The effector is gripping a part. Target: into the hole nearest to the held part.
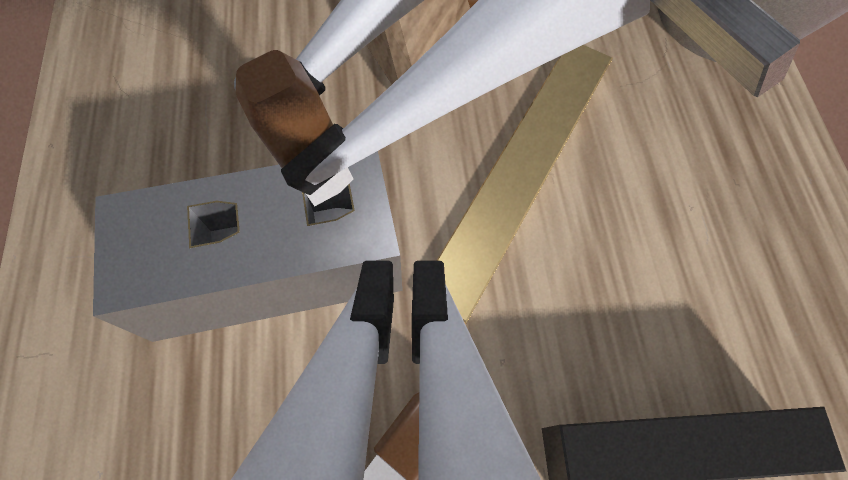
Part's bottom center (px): (326, 179)
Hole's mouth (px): (328, 201)
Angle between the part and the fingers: 70°
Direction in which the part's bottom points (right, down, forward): [0.12, 0.39, 0.91]
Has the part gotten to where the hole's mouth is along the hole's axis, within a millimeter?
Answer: No
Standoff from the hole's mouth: 9.9 mm
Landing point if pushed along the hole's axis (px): (331, 195)
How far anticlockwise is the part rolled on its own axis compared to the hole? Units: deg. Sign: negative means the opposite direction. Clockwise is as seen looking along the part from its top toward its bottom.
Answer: 16
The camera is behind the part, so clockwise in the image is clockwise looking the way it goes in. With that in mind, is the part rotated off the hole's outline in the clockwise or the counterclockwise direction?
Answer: It's rotated off in the counterclockwise direction.
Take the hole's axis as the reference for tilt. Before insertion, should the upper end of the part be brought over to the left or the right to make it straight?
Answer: right
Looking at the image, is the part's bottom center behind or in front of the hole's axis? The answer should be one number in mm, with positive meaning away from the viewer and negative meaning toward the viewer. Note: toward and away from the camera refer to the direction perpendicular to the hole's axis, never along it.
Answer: 1.6
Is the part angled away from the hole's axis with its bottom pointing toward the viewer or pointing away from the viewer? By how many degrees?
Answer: Toward, 3°
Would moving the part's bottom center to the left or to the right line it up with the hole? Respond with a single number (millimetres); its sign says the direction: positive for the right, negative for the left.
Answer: -1.6
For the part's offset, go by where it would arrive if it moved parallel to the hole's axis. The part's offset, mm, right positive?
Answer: 1.6 mm
